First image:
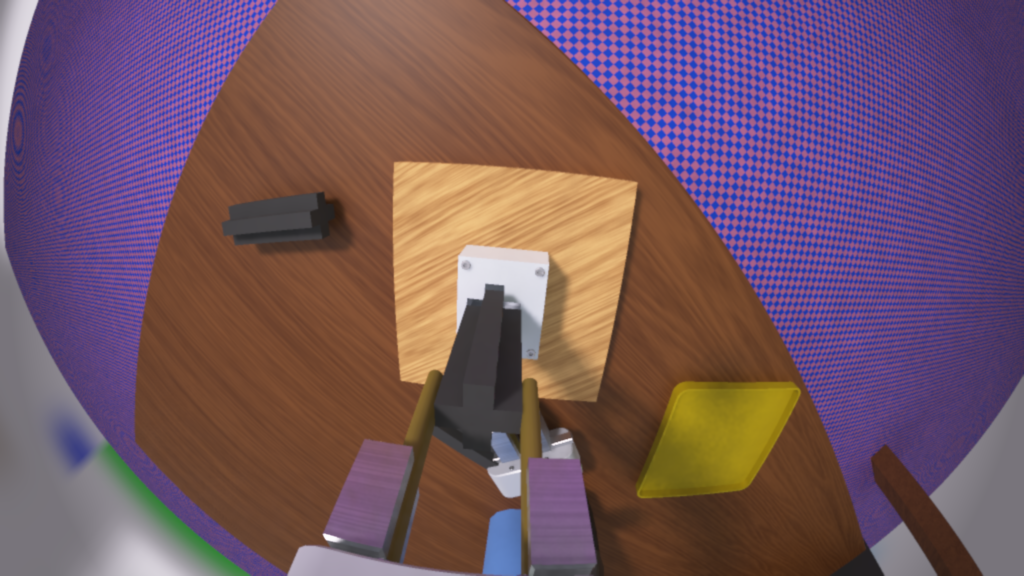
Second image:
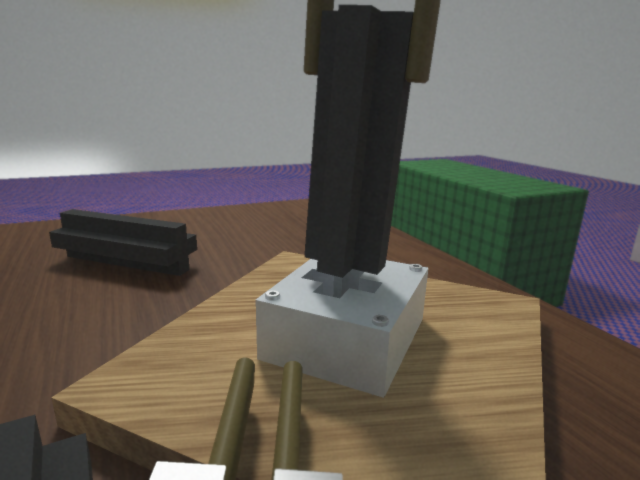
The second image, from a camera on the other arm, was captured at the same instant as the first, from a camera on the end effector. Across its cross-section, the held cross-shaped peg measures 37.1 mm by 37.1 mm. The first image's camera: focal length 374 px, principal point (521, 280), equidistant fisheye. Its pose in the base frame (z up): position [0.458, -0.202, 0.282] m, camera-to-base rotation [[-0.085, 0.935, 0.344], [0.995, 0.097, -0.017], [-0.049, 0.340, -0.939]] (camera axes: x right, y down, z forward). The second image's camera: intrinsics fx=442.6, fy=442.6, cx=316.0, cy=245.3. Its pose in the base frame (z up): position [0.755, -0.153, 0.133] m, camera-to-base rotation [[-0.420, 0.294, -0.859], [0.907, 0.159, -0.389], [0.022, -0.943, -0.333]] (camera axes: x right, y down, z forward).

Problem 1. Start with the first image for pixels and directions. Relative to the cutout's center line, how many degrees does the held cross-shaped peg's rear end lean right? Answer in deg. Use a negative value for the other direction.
+3
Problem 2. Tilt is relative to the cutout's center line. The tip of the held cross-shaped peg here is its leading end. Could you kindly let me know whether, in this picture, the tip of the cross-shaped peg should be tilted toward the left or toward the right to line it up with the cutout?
The tip should be tilted toward the right.
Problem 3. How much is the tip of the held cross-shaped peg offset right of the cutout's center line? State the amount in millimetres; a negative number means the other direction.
+1.2
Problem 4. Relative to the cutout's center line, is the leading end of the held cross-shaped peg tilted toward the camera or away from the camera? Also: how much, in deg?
2 degrees away
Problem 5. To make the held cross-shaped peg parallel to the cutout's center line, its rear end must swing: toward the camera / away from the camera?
away
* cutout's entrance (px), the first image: (493, 309)
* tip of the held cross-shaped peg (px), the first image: (493, 315)
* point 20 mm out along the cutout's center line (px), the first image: (489, 322)
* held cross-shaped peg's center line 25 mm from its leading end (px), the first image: (490, 332)
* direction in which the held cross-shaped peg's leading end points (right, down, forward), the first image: [0.00, -0.33, 0.94]
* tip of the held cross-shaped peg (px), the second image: (344, 261)
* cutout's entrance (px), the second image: (341, 280)
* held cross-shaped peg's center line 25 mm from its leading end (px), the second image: (349, 211)
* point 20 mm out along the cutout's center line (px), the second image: (343, 241)
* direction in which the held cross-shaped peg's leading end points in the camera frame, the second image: [-0.08, 0.94, 0.34]
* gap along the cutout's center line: 10.0 mm
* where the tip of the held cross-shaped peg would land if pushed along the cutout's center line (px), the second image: (343, 280)
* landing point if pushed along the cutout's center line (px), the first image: (494, 309)
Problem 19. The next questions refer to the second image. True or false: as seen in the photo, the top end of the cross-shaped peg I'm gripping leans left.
False
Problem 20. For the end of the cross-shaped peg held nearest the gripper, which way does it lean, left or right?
right
